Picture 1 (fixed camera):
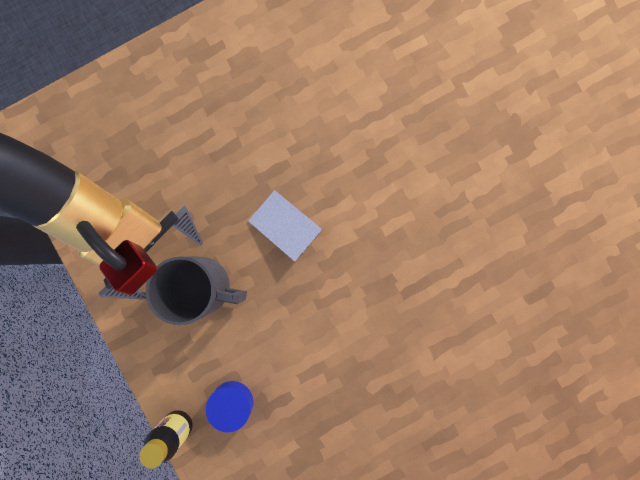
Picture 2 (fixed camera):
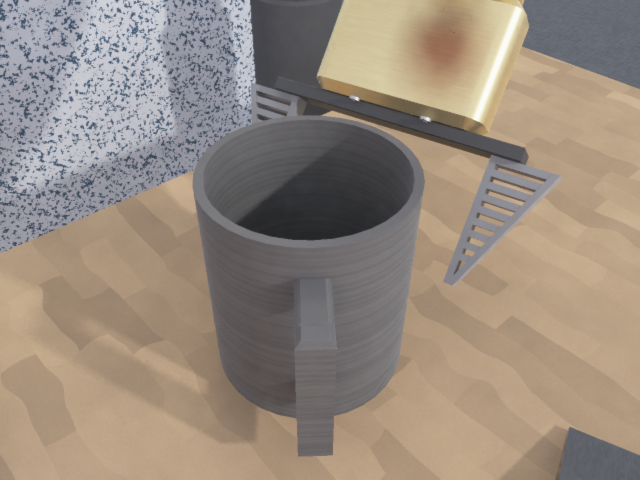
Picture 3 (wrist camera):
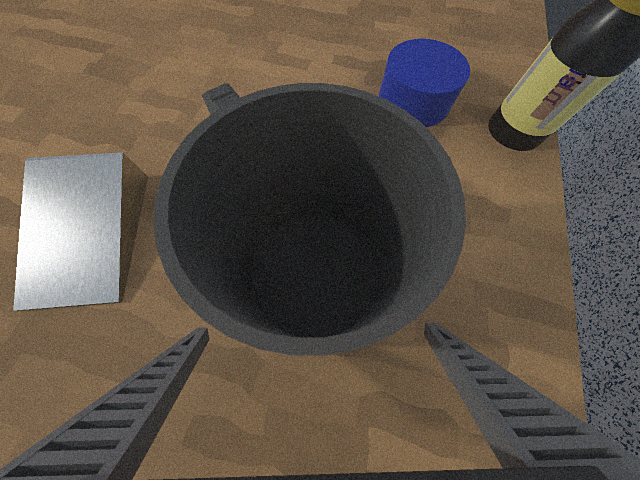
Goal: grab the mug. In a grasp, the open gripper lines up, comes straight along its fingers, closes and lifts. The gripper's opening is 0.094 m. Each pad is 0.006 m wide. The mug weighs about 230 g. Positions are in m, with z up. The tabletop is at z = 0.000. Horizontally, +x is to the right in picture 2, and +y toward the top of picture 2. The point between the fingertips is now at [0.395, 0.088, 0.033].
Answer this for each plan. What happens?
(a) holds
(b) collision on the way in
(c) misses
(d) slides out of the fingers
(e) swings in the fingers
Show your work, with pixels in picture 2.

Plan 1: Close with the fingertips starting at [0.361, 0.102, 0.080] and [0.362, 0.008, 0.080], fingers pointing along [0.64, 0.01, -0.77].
Open fingertips: [269, 135] and [253, 297]
Their height above the table: 0.080 m
Way in: clear.
The fingers overlap it by 0.017 m from their tips.
Width at the pads: 0.074 m
Once gripped, the pads press on it about 15° from head-on.
Weight: about 230 g
Center of mass: [310, 289]
The pads can hold that.
Answer: a
